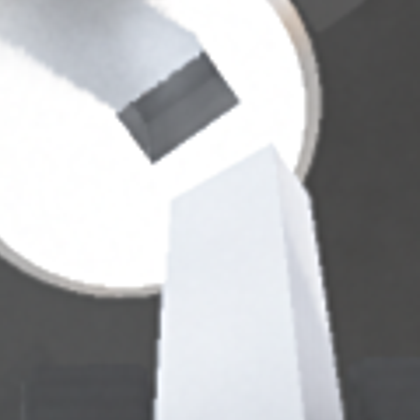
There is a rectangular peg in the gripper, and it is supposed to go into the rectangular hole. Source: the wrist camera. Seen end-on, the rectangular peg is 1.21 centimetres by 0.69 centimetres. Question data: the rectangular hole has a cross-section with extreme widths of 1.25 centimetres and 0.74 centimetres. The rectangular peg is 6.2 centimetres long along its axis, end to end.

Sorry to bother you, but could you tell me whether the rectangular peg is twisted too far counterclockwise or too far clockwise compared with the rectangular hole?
Clockwise

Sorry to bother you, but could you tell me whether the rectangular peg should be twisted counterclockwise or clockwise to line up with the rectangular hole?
Counterclockwise

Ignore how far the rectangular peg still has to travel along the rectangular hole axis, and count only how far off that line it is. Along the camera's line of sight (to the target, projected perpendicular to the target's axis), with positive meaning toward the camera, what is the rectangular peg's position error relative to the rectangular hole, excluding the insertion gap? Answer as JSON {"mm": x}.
{"mm": -3.7}

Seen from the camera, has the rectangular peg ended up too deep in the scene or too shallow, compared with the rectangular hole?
Too deep

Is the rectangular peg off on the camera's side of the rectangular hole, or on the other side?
the other side

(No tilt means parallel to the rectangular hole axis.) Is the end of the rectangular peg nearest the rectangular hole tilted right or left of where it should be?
right

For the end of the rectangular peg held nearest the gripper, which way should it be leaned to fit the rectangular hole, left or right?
right

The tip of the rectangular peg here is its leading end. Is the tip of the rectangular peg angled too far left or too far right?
Too far right

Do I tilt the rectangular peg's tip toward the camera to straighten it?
No.

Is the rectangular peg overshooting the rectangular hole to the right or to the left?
right

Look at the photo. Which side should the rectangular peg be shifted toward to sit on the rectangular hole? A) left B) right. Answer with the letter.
A
